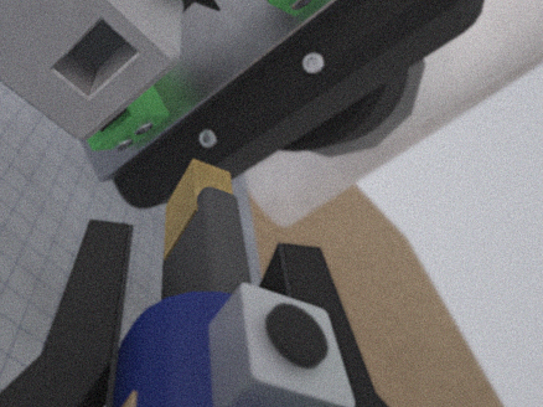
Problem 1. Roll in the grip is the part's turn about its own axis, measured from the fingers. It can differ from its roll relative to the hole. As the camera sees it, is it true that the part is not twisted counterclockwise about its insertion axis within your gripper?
Yes
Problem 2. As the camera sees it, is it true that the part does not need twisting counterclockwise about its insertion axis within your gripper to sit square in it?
No
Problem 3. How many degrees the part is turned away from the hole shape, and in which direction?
22° counterclockwise
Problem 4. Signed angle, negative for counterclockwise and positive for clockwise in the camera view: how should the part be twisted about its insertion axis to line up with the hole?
22°
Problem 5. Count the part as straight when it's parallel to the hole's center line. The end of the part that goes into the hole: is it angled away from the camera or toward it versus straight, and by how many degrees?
Away from the camera, 5°
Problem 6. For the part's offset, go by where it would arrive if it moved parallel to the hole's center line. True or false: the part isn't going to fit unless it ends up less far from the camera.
True
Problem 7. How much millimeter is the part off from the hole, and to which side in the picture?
19.1 mm to the right
